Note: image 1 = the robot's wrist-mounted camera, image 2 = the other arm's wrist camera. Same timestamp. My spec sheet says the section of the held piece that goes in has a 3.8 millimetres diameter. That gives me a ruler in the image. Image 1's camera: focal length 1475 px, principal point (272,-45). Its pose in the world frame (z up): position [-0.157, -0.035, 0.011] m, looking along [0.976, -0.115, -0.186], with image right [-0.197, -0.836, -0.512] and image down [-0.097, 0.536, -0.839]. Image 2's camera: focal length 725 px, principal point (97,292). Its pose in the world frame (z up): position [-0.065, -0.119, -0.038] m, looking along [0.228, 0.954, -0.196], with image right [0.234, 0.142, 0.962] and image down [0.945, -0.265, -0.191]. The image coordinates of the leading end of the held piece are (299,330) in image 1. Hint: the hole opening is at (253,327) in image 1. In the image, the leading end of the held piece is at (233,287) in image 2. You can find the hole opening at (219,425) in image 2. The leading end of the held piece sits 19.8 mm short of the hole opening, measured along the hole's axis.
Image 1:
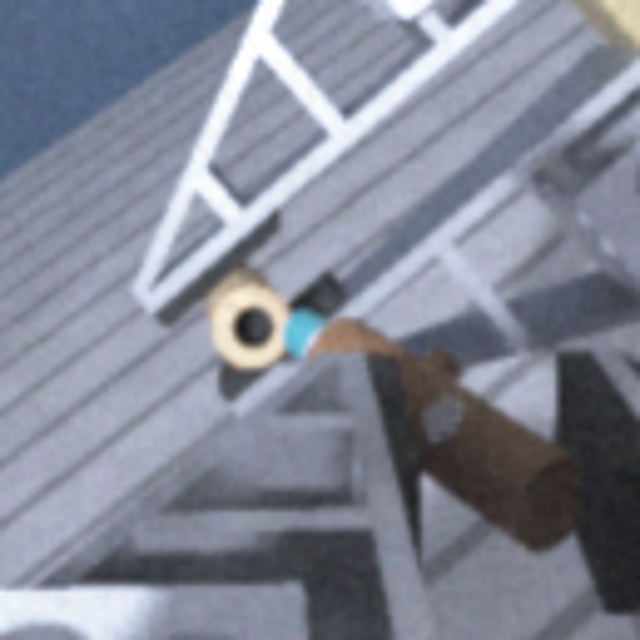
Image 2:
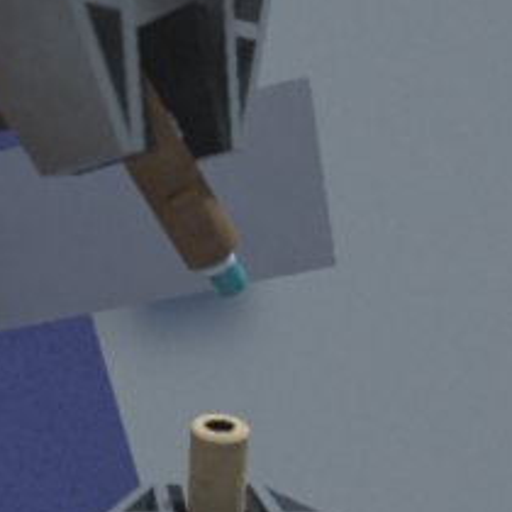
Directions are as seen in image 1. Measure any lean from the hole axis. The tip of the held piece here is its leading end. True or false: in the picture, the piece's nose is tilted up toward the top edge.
True

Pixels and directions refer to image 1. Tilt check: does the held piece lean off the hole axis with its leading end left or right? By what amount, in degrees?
left, 29 degrees

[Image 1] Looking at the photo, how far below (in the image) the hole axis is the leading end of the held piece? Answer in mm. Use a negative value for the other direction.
-2.4

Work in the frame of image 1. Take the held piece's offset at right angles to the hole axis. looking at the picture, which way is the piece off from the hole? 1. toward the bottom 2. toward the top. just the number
2
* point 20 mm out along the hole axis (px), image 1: (269,361)
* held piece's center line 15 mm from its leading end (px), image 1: (413,408)
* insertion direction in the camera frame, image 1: [-0.08, 0.11, 0.99]
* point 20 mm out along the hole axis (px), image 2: (227,278)
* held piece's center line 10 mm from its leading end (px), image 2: (194,221)
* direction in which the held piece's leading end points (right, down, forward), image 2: [0.52, 0.75, 0.41]
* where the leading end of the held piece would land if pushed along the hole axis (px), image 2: (225,438)
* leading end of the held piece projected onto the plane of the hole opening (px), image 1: (279,301)
